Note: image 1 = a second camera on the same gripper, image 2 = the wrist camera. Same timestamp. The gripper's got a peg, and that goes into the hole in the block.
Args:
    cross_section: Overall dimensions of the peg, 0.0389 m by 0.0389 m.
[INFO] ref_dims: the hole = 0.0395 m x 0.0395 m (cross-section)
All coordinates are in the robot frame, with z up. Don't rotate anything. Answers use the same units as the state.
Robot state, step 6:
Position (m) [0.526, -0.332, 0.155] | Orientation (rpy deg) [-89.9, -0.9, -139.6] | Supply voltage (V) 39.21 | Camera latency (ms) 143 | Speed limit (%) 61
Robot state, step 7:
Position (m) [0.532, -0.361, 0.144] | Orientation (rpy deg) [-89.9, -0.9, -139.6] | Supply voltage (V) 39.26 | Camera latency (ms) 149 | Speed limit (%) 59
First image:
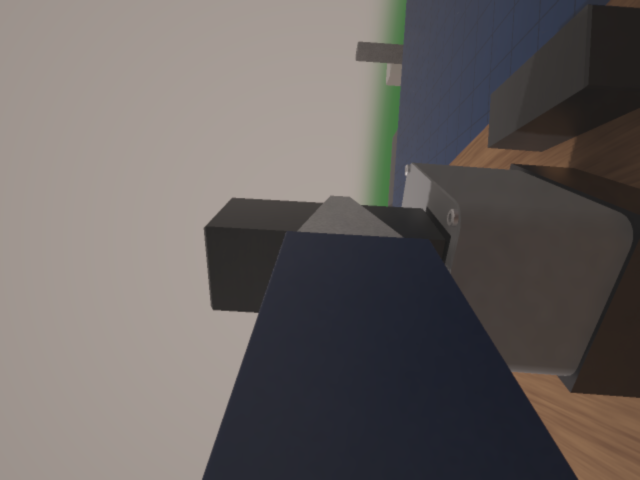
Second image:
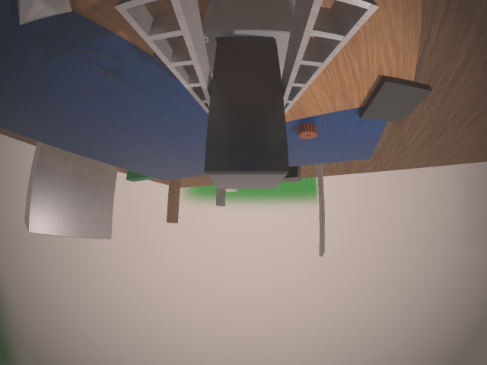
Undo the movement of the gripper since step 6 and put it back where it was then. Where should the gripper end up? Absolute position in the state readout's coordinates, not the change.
[0.526, -0.332, 0.155]
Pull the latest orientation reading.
[-89.9, -0.9, -139.6]
